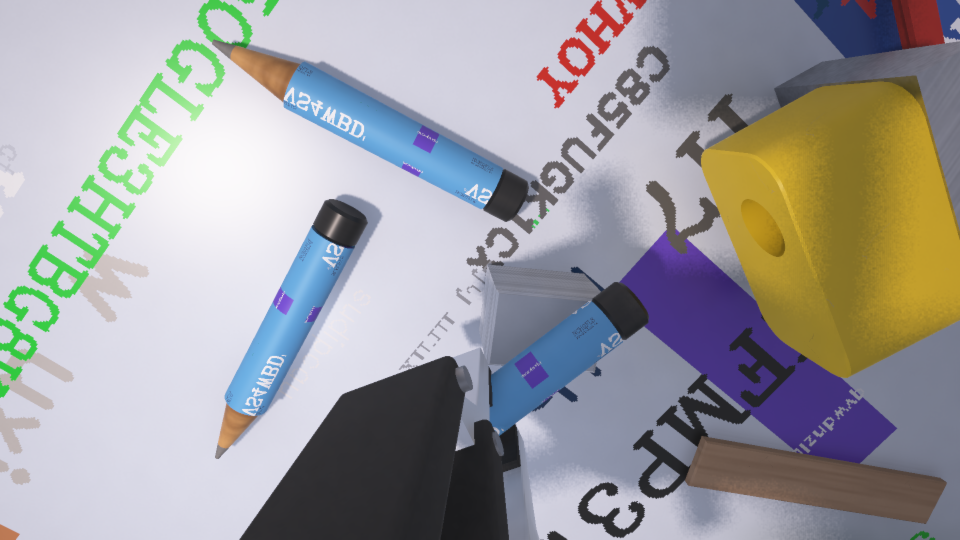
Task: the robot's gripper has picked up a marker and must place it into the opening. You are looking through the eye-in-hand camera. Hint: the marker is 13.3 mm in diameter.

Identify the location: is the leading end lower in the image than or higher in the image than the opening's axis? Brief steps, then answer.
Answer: Leading end at x=633, y=300, opening at x=762, y=228
Gap along the axis ≈ 36.2 mm
Pushed straight in, it lands at x=763, y=230
Its miss has a component of 3.0 px toward the bottom of the picture
Scale that way ≈ 4.08 px/mm
Offset = 3.0 / 4.08 = 0.7 mm
So: Lower
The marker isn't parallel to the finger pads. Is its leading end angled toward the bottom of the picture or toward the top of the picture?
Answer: Up
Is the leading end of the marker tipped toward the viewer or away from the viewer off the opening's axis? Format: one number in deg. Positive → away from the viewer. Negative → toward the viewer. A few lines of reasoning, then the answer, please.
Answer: If it were straight, the marker would be seen about 81° from end-on
It's seen about 79° from end-on
Its rear end leans 81 - 79 = 2° toward the viewer, so its leading end points away from the viewer
So: 2
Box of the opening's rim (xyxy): [741, 199, 784, 256]
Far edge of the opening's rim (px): x=750, y=234
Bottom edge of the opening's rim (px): x=780, y=256
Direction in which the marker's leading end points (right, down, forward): [0.80, -0.60, 0.01]
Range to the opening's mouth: 15.3 cm
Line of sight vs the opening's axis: 68°
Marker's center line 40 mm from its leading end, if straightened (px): x=496, y=374
